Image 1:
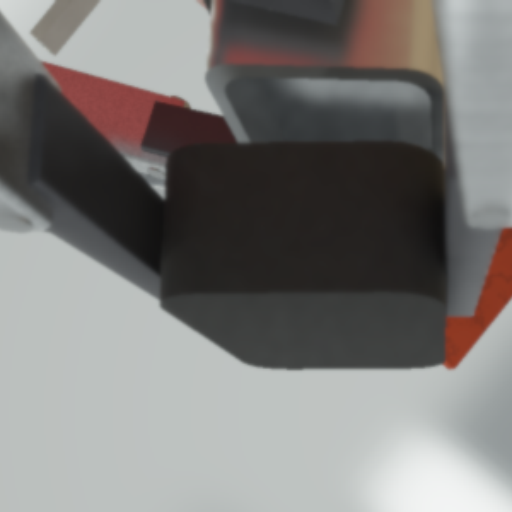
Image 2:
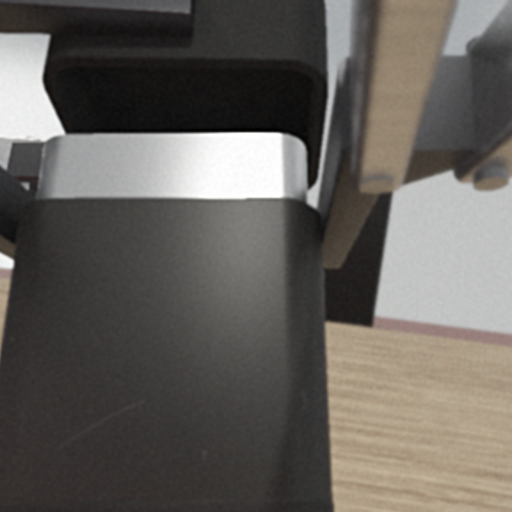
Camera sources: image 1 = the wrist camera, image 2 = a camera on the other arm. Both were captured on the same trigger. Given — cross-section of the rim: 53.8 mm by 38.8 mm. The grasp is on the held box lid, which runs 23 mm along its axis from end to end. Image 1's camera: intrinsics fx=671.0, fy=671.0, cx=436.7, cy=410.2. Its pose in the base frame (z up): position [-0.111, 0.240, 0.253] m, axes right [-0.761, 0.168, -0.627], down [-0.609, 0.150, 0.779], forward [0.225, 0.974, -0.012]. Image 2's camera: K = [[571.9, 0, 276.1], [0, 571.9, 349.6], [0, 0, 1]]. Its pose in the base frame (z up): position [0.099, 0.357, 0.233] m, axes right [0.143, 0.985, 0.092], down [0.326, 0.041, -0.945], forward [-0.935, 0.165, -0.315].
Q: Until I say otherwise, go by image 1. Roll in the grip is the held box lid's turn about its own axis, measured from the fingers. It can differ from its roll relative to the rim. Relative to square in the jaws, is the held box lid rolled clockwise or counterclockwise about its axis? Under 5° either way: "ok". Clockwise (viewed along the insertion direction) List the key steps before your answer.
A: Across its leading end, its midline runs from (214, 222) to (444, 220)
Square in the fingers, that would run from (214, 222) to (444, 220)
So it's rolled about 0°
Answer: ok

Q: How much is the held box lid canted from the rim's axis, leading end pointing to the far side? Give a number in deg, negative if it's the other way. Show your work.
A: If it were straight, the held box lid would be seen about 67° from end-on
It's seen about 67° from end-on
Its tail end leans 67 - 67 = 0°
Answer: 0

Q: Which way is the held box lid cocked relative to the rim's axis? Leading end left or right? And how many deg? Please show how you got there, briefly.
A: Leading end at (329, 221)
20 mm back along its center line: (327, 322)
If it were straight, that would be at (322, 321)
The difference has a component of 5.0 px right
At about 5.35 px/mm, that's 5.0 / 5.35 = 0.9 mm
Its tail end leans asin(0.9 / 20) = 3° that way, so its leading end points left
Answer: 3° left

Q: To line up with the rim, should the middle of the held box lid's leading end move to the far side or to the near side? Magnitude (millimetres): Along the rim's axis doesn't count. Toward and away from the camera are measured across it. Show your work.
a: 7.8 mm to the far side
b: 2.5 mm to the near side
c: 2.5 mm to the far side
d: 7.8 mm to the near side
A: Image 1: leading end at (329, 221), rim at (344, 157)
Image 2: leading end at (194, 138), rim at (185, 190)
Let g be the gap along the axis, d the offset away from image 1's camera, and s the offset to the right in image 1
s ≈ -2.1 mm
In image 1 it looks 12.0 mm out along the axis: 0.88 g + 0.48 d = 12.0
In image 2 it looks 1.6 mm across the axis (right is positive): 0.94 d + 0.34 s = 1.6
Solving: g = 12.3 mm, d = 2.5 mm
Answer: b

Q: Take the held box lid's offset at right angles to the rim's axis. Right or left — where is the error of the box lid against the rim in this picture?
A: Left

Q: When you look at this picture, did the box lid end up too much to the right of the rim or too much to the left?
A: left

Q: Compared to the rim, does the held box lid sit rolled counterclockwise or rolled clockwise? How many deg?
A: 0°

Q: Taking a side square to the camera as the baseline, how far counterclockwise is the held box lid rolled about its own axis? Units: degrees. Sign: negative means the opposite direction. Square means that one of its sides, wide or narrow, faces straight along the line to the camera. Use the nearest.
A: 10
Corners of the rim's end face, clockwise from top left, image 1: (193, 62), (444, 69), (444, 219), (278, 214)
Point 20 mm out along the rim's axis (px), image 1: (338, 255)
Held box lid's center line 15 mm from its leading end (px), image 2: (198, 88)
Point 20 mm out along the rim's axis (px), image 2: (188, 119)
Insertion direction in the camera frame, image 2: [0.01, 0.95, -0.32]
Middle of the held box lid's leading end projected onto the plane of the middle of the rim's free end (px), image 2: (192, 184)
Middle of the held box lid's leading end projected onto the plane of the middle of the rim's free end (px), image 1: (333, 162)

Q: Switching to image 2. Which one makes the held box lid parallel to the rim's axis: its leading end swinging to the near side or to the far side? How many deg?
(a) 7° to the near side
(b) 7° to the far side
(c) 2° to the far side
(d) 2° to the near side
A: c

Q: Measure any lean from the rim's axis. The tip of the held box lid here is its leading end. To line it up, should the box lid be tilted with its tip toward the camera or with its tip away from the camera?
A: Tilt it 2° with its tip away from the camera.
